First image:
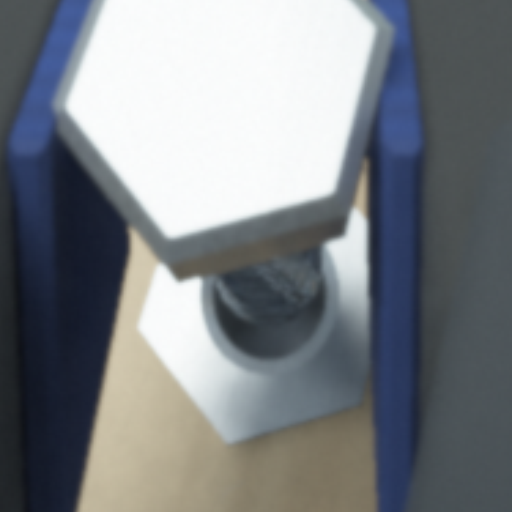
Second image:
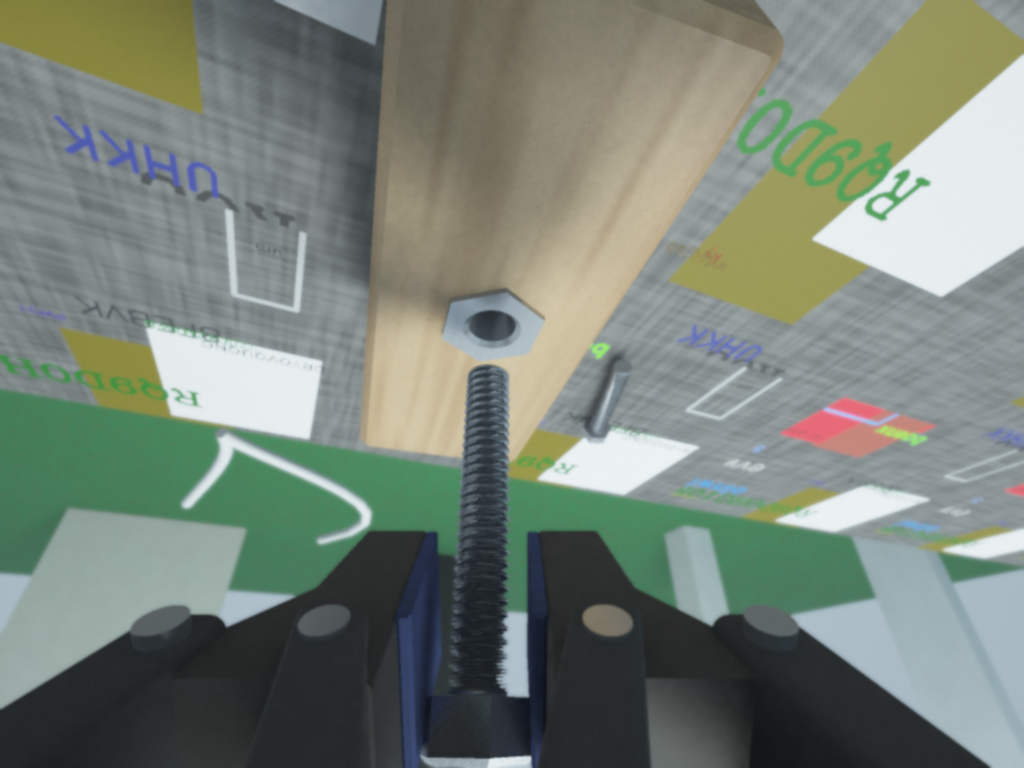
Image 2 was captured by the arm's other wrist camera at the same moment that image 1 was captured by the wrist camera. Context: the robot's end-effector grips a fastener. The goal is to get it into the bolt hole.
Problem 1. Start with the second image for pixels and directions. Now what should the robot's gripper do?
It's lined up and straight, so guide it straight in.
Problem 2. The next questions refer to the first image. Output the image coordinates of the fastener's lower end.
(270, 265)
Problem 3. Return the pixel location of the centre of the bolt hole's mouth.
(269, 290)
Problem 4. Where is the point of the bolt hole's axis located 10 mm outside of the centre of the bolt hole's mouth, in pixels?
(264, 273)
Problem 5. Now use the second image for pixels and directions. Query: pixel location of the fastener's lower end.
(488, 375)
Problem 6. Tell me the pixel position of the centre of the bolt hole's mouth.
(492, 330)
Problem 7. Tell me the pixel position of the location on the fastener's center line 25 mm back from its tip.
(483, 506)
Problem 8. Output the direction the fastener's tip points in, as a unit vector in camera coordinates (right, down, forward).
[0.00, -0.82, 0.57]
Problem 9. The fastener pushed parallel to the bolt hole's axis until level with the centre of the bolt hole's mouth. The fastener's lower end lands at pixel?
(489, 331)
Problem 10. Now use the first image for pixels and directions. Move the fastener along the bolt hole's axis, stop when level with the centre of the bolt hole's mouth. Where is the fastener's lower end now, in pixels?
(275, 284)
